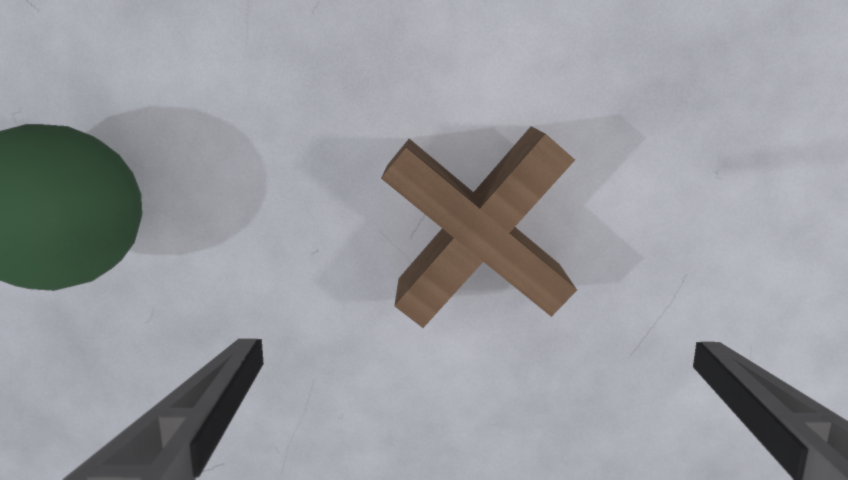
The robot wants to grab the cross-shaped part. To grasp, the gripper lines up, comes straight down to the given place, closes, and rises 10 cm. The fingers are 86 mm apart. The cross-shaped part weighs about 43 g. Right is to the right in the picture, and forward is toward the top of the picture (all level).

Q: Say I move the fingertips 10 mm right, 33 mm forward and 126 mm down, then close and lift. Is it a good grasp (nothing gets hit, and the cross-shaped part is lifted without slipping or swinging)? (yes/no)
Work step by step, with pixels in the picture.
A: Open fingertips: (370, 127) and (591, 128)
Their height above the table: 11 mm
Way in: clear.
The fingers overlap it by 21 mm from their tips.
They only catch its edge, so the first finger pushes it aside.
Answer: no
